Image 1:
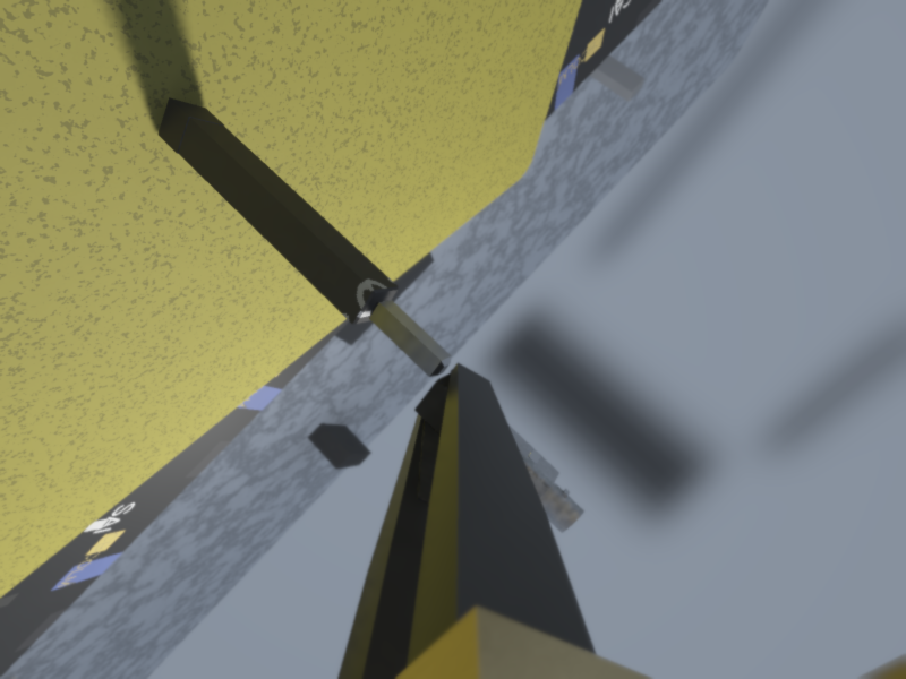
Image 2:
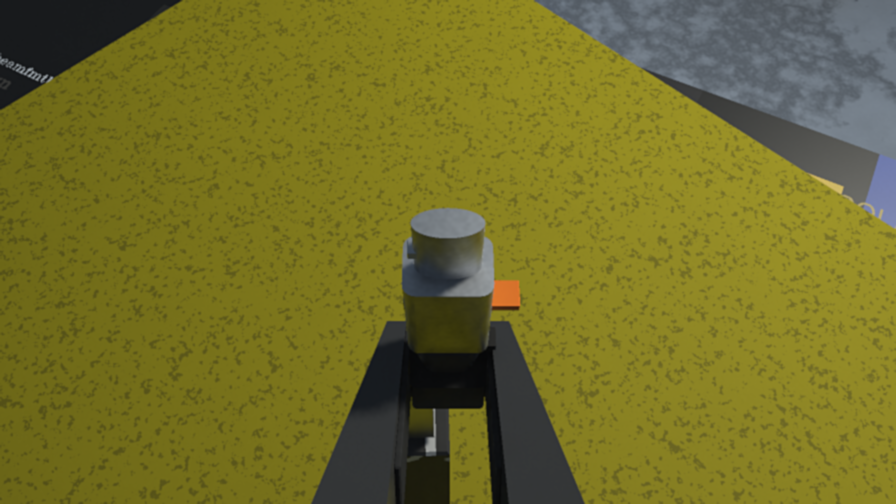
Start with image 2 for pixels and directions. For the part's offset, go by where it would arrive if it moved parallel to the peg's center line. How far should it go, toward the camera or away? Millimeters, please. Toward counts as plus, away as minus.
-1 mm

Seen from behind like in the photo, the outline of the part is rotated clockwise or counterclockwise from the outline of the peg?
clockwise

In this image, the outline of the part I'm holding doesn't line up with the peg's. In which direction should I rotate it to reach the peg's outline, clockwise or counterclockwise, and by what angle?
Counterclockwise, 2°.

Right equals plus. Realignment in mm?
-5 mm

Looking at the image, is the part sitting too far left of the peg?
No
